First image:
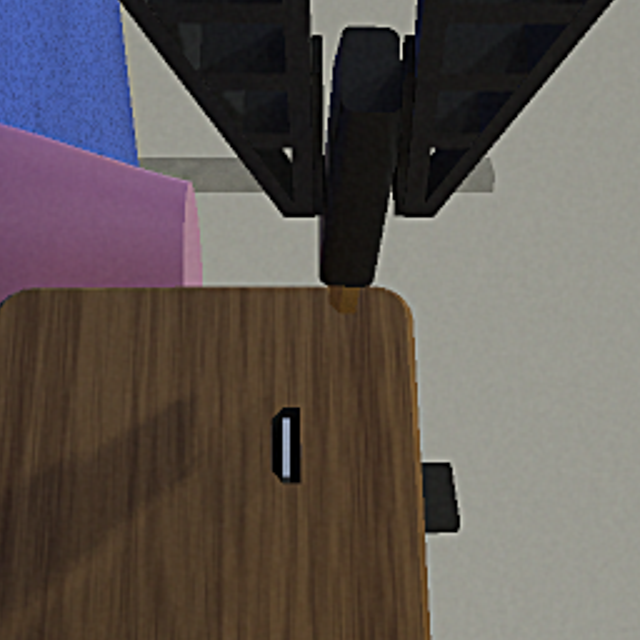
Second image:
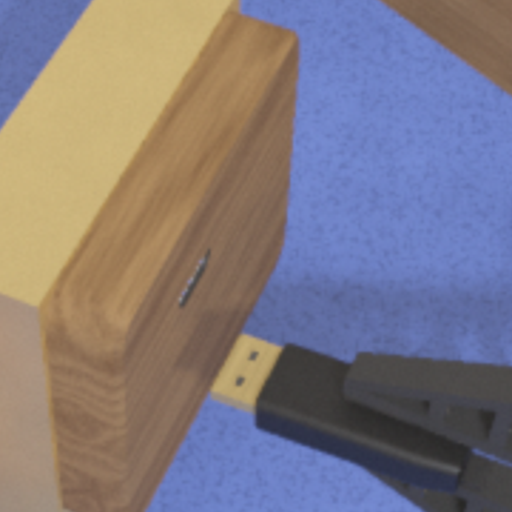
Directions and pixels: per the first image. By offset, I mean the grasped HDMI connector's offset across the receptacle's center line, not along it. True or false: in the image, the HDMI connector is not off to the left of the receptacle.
True

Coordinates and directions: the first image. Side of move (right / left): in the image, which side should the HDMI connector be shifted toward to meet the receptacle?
Left

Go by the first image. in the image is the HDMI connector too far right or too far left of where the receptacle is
too far right

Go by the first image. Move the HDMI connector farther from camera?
No

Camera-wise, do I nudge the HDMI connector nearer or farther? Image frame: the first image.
nearer

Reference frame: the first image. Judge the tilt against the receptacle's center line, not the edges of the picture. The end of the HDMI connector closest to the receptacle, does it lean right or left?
It leans left.

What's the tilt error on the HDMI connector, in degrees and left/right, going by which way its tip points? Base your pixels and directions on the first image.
2.8° left

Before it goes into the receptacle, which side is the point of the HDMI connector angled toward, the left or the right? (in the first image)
It's angled toward the left.
